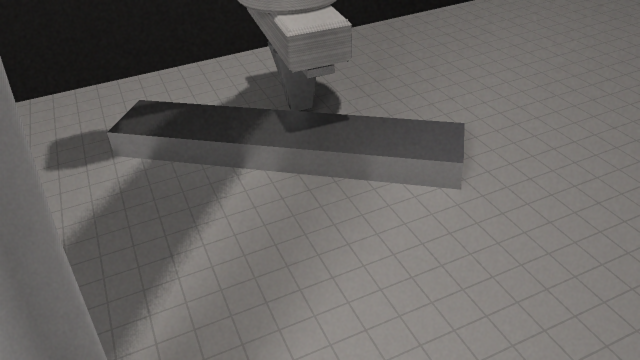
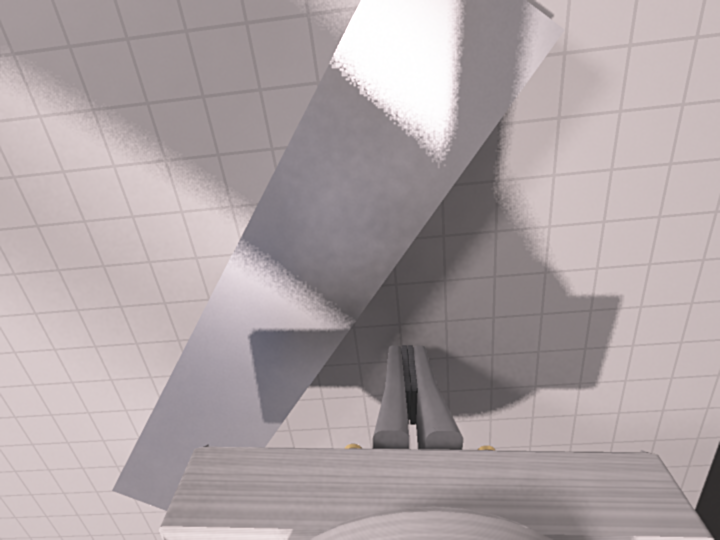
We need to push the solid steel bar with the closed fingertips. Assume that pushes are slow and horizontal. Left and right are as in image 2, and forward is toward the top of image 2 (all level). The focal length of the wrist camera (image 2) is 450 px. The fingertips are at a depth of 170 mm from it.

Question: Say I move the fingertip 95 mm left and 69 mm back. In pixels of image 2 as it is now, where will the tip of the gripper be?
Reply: (191, 475)

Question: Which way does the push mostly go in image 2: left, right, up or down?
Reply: left

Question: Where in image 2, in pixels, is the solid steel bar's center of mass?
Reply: (278, 311)

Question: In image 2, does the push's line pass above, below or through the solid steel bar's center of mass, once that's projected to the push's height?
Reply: Below it

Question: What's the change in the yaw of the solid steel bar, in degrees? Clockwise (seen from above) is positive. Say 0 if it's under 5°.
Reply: 10

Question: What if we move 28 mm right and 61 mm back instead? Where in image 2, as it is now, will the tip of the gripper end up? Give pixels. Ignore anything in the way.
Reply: (464, 472)
